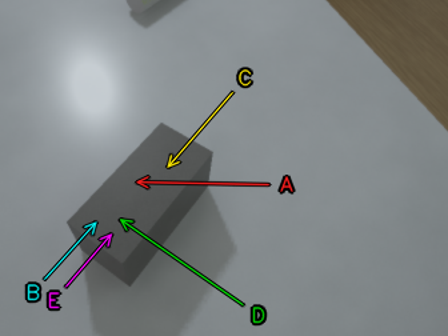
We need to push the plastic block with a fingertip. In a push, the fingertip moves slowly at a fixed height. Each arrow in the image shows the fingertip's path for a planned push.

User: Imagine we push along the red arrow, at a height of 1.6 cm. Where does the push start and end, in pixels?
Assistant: From (269, 184) to (137, 182)

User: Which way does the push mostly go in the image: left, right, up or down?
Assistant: left

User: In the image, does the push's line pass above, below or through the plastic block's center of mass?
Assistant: Above it

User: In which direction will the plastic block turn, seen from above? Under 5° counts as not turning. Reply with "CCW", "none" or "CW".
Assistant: CCW
